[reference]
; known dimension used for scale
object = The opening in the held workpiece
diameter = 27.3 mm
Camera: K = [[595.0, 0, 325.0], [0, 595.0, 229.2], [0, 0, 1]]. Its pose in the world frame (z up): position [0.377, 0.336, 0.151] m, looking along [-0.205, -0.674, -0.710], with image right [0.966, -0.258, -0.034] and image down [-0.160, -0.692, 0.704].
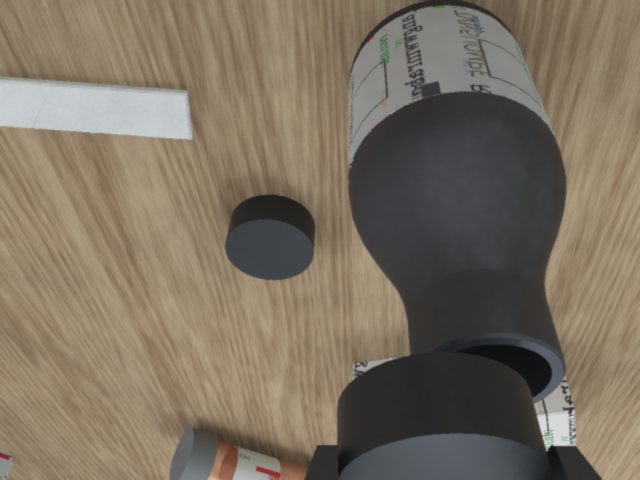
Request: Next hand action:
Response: Shift the held workpiece 9.5 mm right and 5.1 mm to the far side. Then push it straight on.
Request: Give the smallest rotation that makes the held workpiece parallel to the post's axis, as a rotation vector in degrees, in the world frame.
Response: [1, -2, 0]
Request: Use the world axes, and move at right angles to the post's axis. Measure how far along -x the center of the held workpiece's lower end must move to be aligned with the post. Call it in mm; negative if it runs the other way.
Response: -9.3
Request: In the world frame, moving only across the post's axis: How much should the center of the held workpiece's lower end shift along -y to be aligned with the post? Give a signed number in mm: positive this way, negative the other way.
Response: 5.4
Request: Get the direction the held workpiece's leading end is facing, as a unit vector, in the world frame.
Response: [-0.03, -0.01, -1.00]
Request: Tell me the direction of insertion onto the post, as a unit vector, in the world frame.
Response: [0.00, 0.00, -1.00]
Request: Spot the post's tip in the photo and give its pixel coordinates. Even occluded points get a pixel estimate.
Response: x=487, y=379
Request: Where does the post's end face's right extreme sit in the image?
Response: x=563, y=373
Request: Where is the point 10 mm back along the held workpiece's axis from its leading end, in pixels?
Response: x=440, y=468
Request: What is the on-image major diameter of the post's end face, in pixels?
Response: 148
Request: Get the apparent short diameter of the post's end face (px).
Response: 76
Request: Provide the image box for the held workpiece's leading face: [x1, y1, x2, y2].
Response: [337, 350, 530, 450]
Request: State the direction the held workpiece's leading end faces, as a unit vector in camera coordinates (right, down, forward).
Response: [0.01, -0.69, 0.72]
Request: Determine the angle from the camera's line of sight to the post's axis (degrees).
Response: 60
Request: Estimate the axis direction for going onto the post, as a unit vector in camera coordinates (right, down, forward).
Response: [0.03, -0.70, 0.71]
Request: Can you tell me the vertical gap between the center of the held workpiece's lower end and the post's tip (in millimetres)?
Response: 6.9
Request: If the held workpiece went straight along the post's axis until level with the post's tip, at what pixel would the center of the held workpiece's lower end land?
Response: x=428, y=368
